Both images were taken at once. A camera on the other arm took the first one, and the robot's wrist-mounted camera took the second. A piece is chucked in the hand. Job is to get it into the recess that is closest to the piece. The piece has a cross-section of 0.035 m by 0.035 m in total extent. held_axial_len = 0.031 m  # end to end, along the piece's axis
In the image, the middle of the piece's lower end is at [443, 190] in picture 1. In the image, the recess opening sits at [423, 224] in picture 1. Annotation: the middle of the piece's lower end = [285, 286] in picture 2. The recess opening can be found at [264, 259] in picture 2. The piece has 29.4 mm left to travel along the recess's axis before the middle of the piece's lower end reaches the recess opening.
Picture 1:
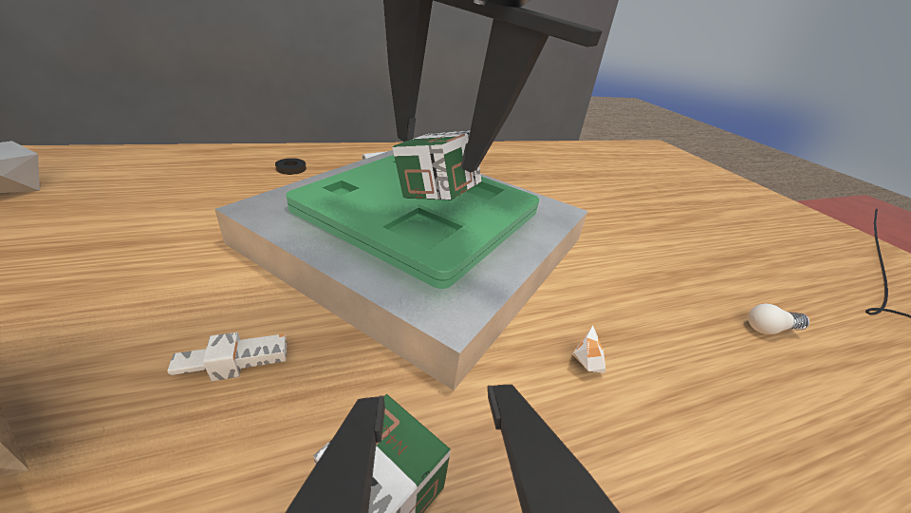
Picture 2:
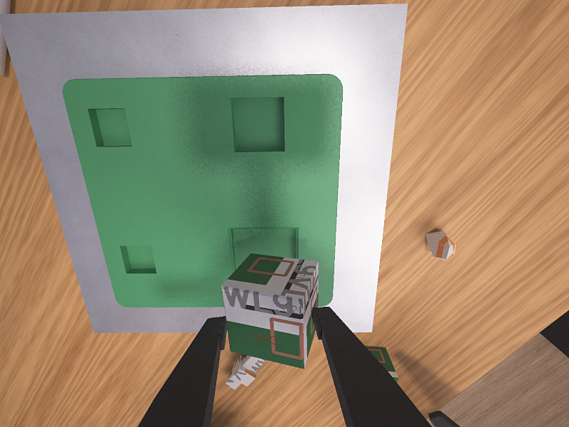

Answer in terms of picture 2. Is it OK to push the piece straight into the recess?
Not yet. Tilt the piece's rear end 17 deg right and 2 deg to the near side, pivoting on its leading end. Shift the piece 13.1 mm left. Then slide it straight in.
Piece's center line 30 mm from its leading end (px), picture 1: [434, 140]
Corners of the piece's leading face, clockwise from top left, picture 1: [405, 198], [436, 182], [479, 182], [450, 200]
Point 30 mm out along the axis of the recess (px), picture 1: [426, 182]
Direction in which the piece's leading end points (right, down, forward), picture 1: [0.15, 0.89, 0.42]
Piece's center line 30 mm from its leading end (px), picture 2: [263, 326]
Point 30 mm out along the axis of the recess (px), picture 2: [259, 287]
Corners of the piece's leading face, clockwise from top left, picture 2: [253, 254], [316, 261], [317, 318], [257, 307]
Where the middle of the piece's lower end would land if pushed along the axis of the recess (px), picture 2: [285, 259]
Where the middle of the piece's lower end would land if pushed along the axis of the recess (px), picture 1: [439, 231]
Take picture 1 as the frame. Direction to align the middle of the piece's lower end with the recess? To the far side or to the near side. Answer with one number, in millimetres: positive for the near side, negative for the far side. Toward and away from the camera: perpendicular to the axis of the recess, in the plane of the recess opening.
-7.5
